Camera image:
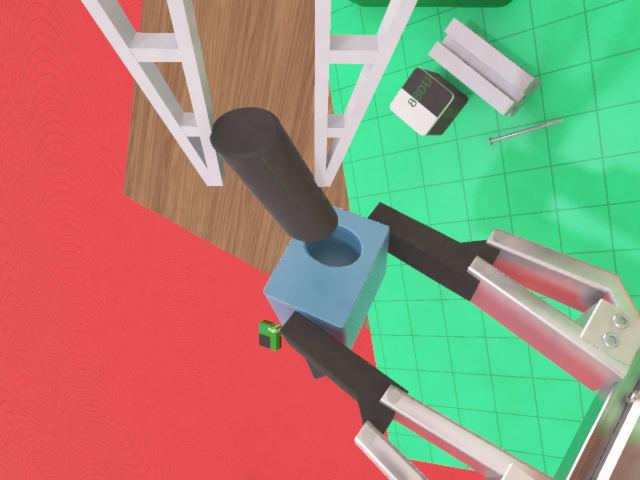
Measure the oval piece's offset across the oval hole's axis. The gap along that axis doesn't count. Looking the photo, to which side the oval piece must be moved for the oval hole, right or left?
Right

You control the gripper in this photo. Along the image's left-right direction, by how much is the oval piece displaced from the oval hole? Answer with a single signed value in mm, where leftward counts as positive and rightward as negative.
+6.6 mm

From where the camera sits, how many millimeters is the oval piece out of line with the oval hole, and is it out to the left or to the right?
6.6 mm, to the left

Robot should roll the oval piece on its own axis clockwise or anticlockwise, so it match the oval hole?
anticlockwise

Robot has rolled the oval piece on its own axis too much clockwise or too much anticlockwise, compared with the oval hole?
clockwise

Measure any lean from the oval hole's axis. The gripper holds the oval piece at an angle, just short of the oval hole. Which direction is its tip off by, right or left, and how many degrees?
Right, 14 degrees

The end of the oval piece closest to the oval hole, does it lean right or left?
It leans right.

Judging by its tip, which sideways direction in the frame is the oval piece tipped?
Right

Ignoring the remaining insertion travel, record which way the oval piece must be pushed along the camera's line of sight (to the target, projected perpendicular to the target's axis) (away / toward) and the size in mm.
Away, 2.6 mm

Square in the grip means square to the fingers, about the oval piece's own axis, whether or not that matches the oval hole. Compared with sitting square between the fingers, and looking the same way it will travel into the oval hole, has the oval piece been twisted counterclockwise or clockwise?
clockwise

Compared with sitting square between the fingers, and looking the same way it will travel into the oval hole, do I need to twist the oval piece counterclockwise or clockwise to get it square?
counterclockwise

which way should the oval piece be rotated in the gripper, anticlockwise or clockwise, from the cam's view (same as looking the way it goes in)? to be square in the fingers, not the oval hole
anticlockwise

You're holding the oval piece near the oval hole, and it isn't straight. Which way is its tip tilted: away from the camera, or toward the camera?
toward

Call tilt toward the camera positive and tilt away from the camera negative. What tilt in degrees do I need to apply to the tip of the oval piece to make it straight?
-4°
